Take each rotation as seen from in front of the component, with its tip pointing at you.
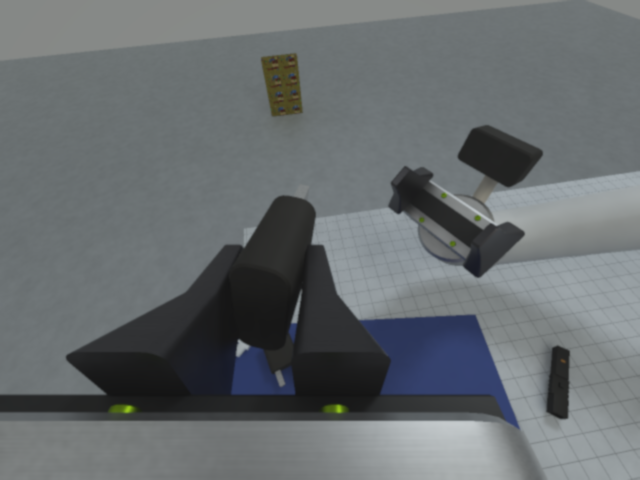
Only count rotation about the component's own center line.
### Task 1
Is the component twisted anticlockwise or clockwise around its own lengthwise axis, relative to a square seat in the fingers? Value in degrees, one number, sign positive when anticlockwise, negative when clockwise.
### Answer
8

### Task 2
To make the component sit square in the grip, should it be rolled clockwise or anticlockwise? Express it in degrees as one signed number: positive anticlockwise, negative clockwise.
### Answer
-8
